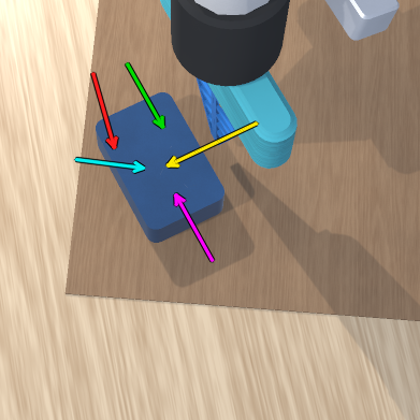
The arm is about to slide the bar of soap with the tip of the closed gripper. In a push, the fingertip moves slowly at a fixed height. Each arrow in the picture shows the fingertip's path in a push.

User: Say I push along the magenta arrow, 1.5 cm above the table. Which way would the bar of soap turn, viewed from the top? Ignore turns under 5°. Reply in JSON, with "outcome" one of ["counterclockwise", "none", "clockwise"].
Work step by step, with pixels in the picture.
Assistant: The push goes from (212, 260) to (176, 195).
In the picture, it goes mostly up.
The center of mass is at (159, 166).
The push's line passes through the center of mass.
Pushing up, through the center of mass, slides it with almost no turn.
Answer: {"outcome": "none"}
